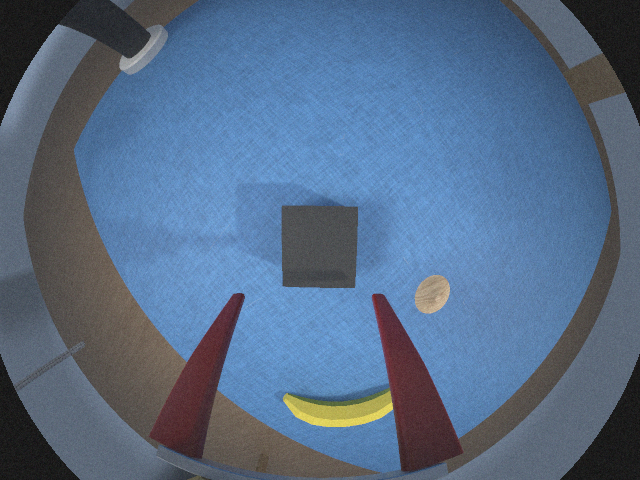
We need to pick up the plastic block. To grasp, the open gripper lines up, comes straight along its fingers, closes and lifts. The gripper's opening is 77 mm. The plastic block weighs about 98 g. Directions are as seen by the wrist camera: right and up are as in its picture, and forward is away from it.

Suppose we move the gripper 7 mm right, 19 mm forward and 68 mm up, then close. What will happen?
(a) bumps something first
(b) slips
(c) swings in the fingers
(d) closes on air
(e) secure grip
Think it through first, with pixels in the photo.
Open fingertips: (263, 191) and (375, 189)
Their height above the table: 33 mm
Way in: clear.
Between the pads: nothing. They close 4 mm to the side of it.
Answer: d
